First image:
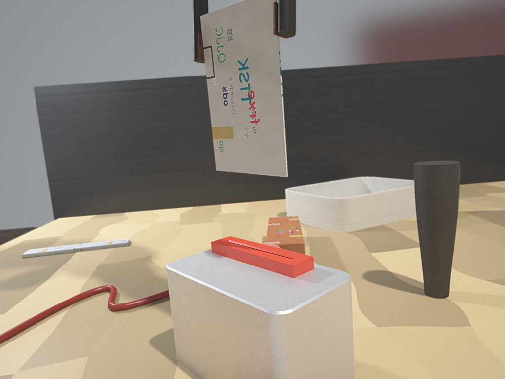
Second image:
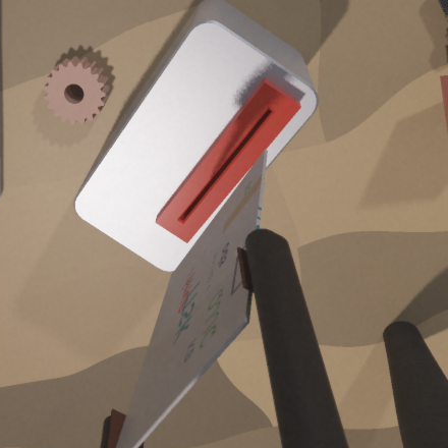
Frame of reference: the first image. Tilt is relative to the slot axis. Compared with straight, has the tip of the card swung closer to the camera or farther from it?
farther
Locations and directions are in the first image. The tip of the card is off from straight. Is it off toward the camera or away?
away
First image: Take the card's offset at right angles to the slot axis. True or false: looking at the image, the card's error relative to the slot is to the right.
False
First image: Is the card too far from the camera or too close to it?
Too close to the camera, by 1.1 mm.
